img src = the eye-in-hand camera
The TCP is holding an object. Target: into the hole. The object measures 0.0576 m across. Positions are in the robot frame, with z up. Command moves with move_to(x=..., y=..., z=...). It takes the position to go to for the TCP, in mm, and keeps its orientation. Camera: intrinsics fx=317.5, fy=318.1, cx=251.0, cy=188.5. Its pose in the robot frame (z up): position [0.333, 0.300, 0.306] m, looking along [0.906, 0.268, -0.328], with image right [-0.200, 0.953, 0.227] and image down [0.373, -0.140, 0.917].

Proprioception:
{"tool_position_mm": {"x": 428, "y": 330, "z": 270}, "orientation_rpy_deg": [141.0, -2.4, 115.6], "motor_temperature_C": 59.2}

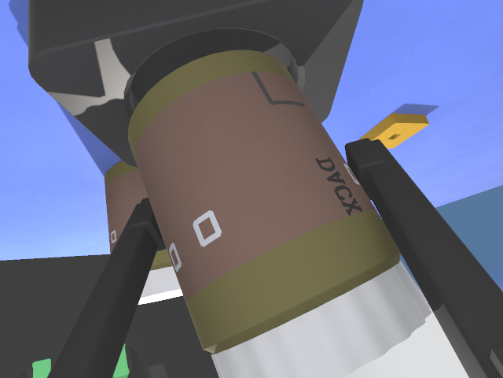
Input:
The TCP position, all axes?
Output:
{"x": 428, "y": 330, "z": 270}
